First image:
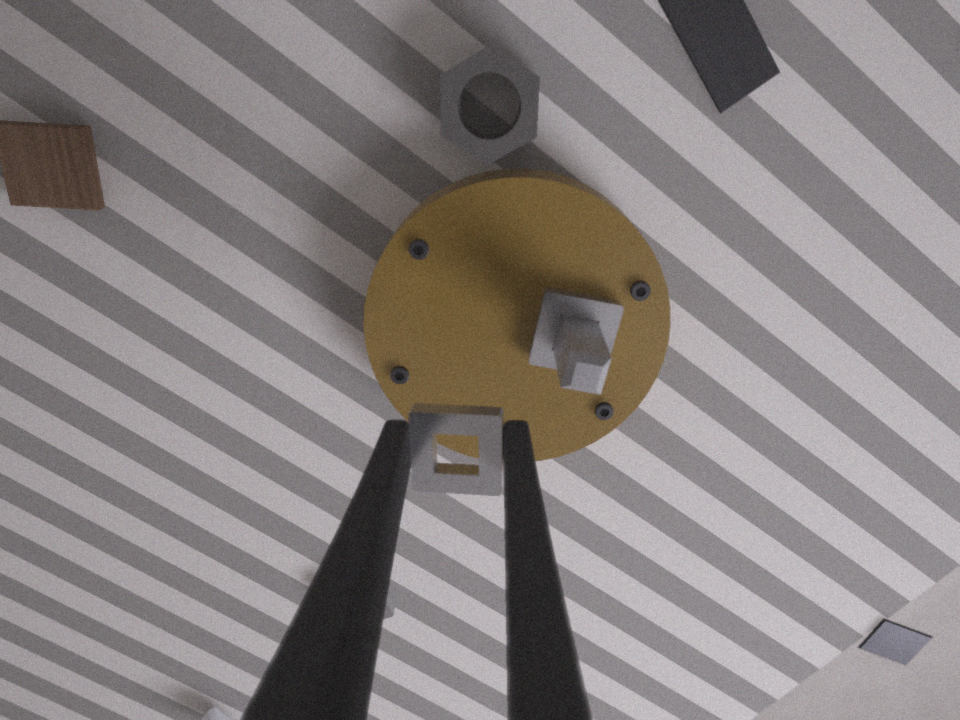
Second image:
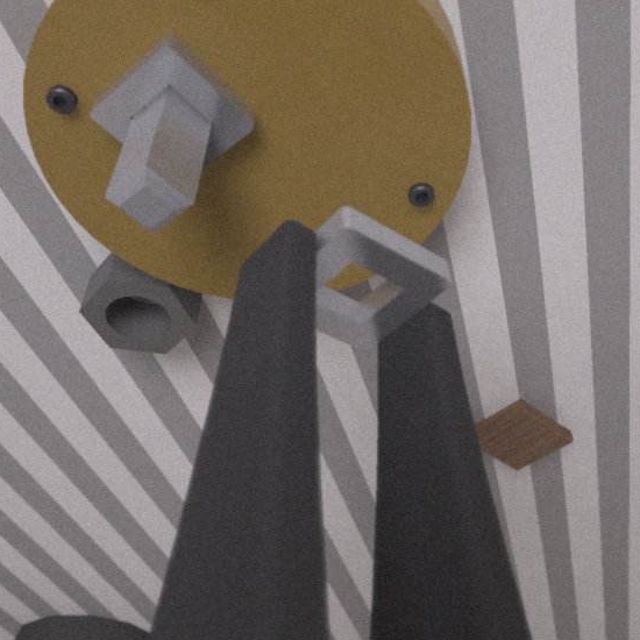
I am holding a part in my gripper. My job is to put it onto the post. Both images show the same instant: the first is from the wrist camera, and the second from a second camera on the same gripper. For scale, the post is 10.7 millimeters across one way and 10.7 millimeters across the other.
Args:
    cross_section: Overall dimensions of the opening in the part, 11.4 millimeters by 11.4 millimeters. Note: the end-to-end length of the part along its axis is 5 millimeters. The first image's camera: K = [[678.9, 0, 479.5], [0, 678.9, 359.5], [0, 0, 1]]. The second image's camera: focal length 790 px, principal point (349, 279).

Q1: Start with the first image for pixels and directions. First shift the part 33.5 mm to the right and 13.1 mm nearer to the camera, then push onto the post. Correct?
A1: No. Swing the part's back end 5.4 degrees to the right, pivoting on its leading end. Roll it 11.1 degrees clockwise, as seen from its back end. Then make that move, and push it straight on.
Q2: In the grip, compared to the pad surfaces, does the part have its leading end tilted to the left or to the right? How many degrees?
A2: 5.5 degrees right
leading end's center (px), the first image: (458, 444)
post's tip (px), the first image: (586, 376)
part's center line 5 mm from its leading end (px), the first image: (455, 454)
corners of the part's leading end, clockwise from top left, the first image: (412, 402), (504, 406), (503, 485), (416, 480)
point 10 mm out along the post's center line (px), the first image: (591, 394)
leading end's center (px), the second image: (354, 272)
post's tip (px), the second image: (147, 208)
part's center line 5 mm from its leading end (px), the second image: (356, 294)
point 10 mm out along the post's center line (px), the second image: (136, 247)
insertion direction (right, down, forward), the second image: [0.00, -0.70, 0.72]
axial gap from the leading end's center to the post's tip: 7.3 mm
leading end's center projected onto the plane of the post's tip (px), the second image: (354, 243)
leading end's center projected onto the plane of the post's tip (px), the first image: (460, 429)
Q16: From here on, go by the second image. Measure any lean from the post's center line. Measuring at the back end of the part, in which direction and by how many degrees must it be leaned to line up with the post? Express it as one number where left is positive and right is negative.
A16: +4.3°
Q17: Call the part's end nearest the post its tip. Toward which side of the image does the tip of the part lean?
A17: Left
